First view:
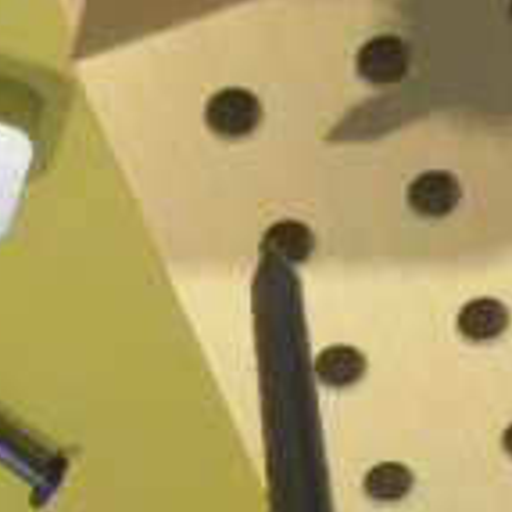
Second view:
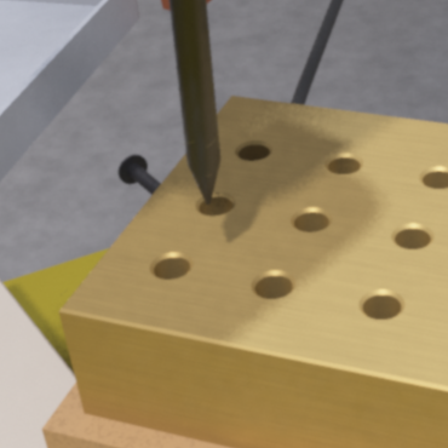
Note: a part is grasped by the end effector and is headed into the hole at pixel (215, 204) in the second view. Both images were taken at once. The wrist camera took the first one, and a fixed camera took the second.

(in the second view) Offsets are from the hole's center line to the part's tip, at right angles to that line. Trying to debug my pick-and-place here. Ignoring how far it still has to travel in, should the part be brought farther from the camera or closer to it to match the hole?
Farther
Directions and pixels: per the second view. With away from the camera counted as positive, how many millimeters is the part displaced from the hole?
-19.6 mm
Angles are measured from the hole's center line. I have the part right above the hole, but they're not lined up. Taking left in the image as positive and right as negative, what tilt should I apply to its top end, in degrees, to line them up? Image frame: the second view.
1.7°
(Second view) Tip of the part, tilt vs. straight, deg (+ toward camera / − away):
1.9°
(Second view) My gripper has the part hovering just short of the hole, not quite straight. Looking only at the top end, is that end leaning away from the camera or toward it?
Away from the camera.
